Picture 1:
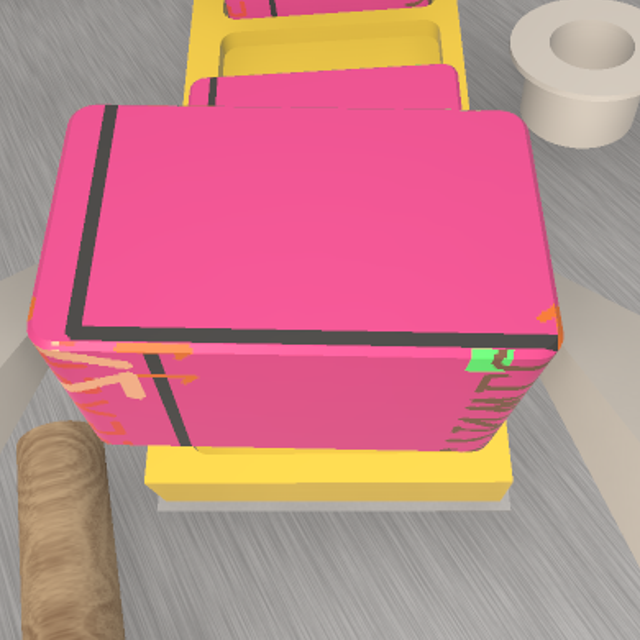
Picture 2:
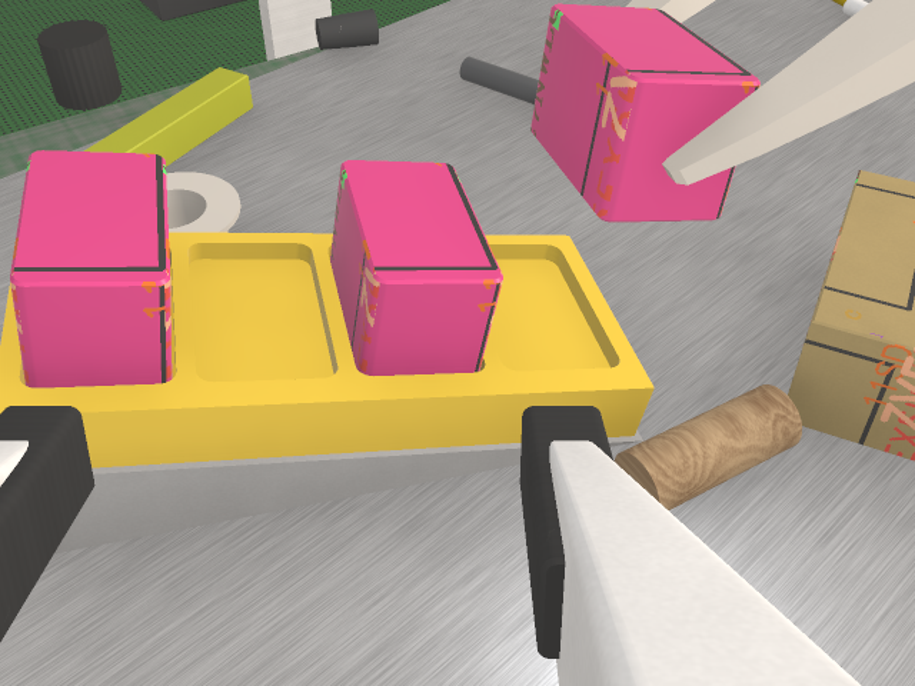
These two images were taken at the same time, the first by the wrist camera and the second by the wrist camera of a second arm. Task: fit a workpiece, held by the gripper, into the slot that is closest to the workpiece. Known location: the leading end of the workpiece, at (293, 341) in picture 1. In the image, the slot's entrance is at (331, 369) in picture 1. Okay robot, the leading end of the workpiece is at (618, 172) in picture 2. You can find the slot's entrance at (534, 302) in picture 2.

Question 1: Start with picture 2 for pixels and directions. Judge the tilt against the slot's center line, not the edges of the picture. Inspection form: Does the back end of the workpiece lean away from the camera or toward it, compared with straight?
The back end leans 4° away from the camera.

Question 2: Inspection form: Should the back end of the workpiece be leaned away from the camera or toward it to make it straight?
The back end should be leaned 4° toward the camera.

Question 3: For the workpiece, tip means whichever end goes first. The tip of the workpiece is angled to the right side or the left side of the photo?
It is angled to the right side.

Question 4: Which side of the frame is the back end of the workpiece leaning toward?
Left

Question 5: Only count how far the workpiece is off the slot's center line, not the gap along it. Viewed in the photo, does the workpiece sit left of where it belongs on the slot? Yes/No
No

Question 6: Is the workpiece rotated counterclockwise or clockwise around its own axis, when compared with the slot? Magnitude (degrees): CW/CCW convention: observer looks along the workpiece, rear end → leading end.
0°
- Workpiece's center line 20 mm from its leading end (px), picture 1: (294, 282)
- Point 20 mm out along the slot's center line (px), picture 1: (325, 334)
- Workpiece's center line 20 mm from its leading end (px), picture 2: (635, 102)
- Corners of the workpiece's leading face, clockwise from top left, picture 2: (530, 130), (632, 131), (720, 220), (602, 222)
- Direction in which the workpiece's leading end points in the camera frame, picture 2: [-0.12, 0.82, 0.56]
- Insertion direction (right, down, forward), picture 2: [-0.17, 0.76, 0.63]
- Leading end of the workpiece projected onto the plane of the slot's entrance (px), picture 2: (575, 308)
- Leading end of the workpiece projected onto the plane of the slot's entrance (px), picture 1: (316, 426)

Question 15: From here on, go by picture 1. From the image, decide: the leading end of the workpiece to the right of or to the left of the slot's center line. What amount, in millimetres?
5.7 mm left
